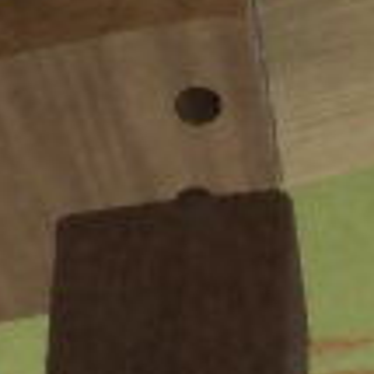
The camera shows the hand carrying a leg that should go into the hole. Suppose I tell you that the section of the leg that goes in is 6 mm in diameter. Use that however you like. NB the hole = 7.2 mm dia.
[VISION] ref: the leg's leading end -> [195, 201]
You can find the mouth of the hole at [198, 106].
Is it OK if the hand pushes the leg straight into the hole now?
No. Tilt the leg's tail end 2° right, pivoting on its leading end. Move the leg 0.7 mm right and 6.9 mm closer to the camera. Then slide it straight in.
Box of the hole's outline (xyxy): [174, 86, 222, 125]
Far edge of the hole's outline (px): [198, 125]
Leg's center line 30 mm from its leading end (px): [187, 347]
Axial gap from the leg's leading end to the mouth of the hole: 15.8 mm
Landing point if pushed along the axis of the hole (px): [194, 142]
